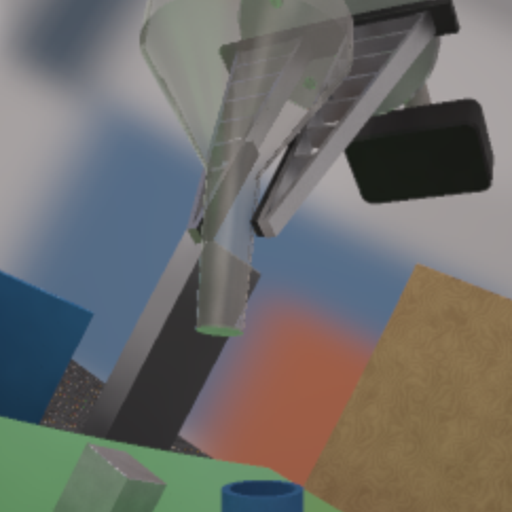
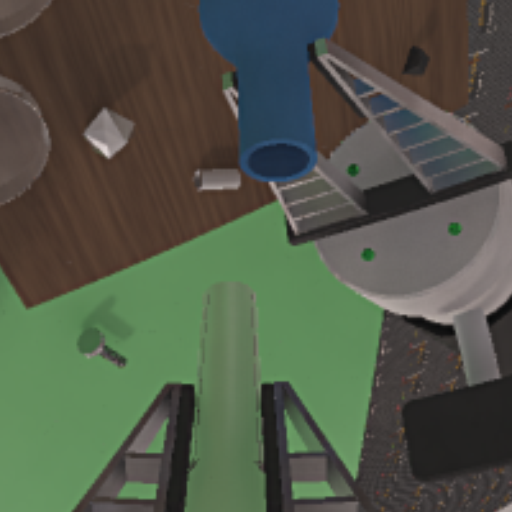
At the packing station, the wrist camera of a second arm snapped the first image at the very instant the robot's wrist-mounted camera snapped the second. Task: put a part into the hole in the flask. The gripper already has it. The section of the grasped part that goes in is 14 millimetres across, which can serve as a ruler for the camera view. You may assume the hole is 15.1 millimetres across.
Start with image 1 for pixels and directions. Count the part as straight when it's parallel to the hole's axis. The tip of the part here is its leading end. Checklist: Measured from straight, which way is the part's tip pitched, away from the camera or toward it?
The tip is pitched 10° toward the camera.

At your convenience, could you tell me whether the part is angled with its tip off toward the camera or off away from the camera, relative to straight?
Toward

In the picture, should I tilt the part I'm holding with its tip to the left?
No

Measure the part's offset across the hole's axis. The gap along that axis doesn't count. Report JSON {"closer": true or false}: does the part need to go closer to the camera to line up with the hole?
{"closer": true}

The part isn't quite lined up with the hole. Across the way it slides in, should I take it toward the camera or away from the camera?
toward

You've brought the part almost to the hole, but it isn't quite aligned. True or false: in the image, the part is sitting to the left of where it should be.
True
